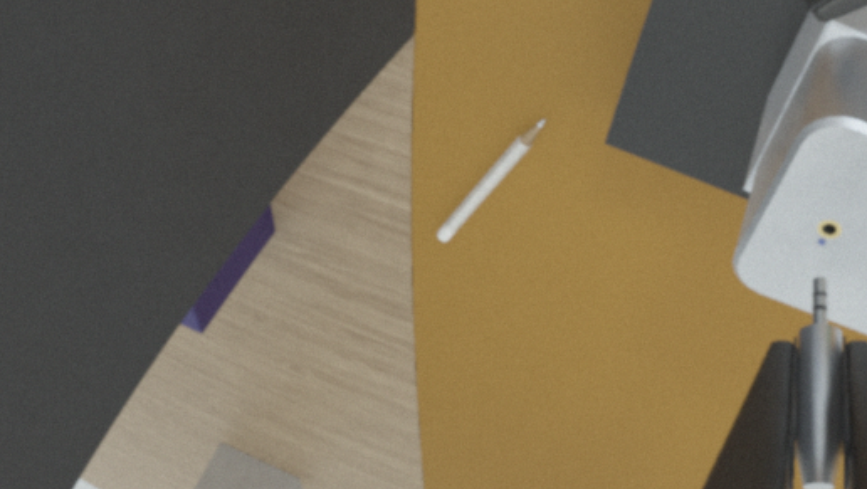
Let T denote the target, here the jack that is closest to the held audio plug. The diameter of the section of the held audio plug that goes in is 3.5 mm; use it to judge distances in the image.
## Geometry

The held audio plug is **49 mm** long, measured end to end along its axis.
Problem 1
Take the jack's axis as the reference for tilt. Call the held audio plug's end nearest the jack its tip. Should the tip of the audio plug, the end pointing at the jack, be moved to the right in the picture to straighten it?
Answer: Yes

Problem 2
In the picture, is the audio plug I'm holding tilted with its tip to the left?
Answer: Yes

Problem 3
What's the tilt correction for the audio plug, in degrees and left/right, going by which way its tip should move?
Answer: 8° right

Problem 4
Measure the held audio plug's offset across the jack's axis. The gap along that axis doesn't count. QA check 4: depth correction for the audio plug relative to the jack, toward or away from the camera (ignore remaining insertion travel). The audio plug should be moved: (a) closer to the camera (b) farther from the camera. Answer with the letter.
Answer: b

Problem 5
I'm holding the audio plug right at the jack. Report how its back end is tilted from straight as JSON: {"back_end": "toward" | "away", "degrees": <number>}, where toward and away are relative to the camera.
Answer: {"back_end": "away", "degrees": 14}

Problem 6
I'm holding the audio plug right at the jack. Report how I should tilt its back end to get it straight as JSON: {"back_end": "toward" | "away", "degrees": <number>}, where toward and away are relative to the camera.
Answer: {"back_end": "toward", "degrees": 14}
